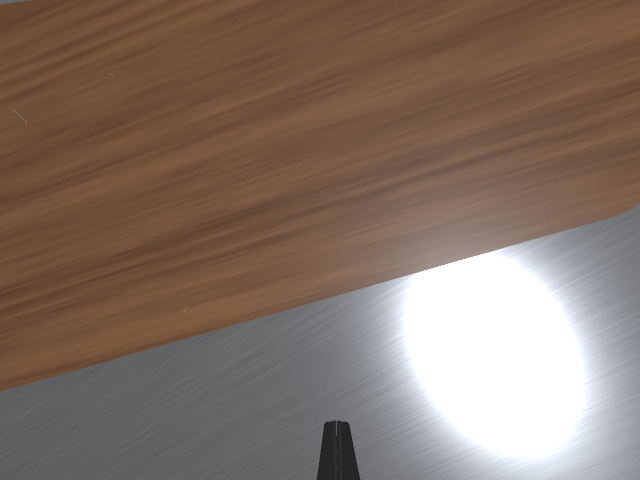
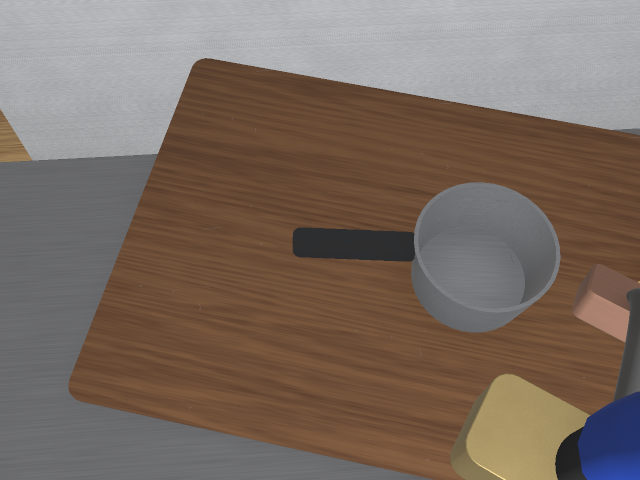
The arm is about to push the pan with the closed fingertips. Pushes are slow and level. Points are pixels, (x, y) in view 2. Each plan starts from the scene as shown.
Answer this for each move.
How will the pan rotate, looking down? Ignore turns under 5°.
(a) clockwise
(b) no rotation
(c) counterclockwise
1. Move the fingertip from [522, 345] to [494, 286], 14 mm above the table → c
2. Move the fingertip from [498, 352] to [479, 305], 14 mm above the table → b
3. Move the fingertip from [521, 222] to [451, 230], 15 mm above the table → c
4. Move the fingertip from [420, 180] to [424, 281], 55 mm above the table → c
